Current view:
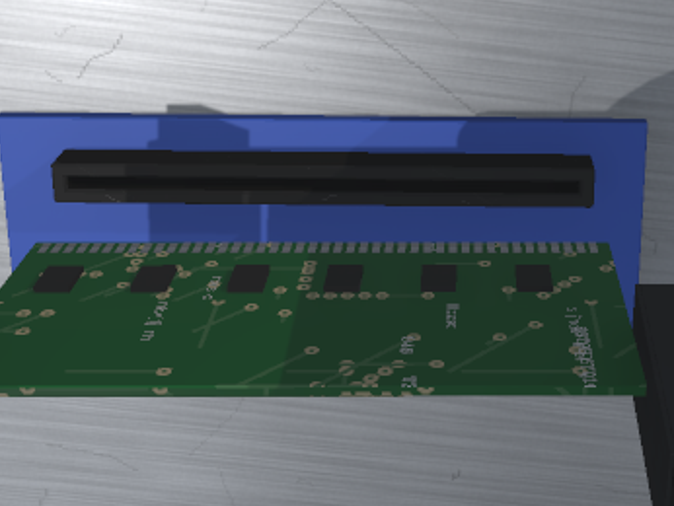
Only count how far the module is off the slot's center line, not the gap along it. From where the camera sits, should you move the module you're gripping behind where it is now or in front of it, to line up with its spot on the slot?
Behind
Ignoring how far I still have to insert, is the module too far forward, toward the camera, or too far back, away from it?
It's too far forward.
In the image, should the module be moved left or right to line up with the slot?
Left
